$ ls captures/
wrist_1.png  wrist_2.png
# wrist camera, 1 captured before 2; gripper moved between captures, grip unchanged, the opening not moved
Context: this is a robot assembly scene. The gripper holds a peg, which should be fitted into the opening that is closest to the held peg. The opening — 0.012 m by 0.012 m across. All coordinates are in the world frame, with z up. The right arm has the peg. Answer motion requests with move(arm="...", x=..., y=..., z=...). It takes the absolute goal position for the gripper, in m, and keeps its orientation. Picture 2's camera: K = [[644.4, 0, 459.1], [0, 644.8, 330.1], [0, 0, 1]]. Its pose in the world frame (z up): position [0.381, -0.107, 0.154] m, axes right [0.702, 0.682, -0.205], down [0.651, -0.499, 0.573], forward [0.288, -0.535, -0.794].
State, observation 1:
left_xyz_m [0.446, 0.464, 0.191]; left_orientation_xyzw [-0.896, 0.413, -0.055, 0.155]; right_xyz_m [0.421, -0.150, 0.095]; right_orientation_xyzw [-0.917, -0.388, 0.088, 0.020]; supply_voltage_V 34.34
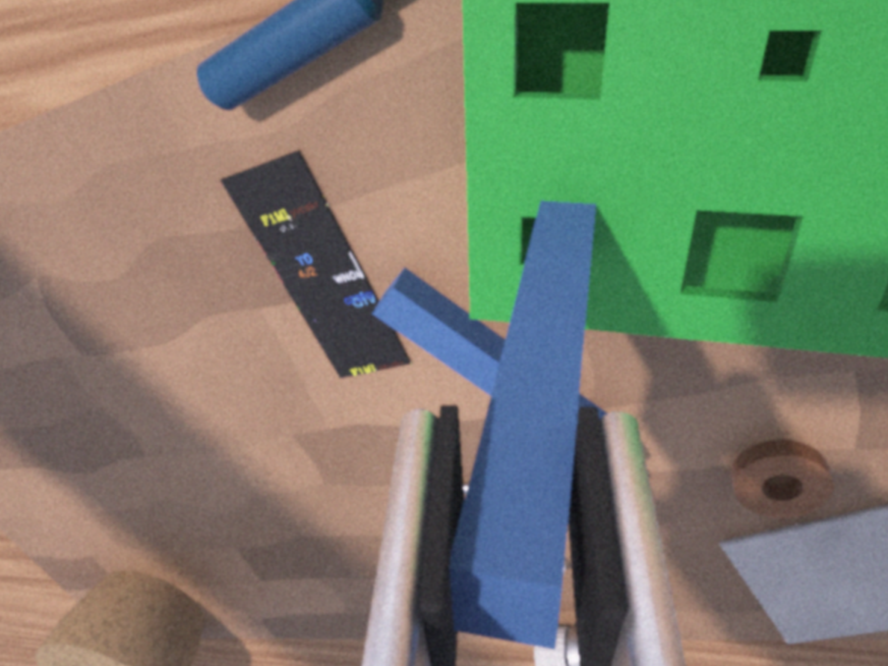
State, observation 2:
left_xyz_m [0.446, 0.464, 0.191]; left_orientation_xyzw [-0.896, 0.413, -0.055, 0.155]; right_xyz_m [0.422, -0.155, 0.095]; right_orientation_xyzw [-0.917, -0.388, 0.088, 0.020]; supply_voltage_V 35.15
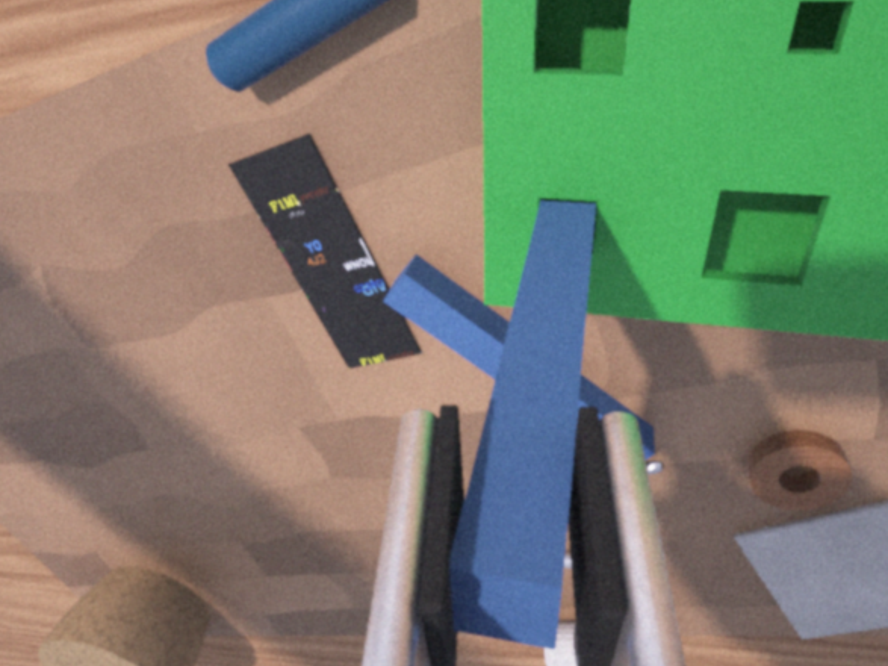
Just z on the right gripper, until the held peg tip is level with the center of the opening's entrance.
move(arm="right", x=0.422, y=-0.155, z=0.095)
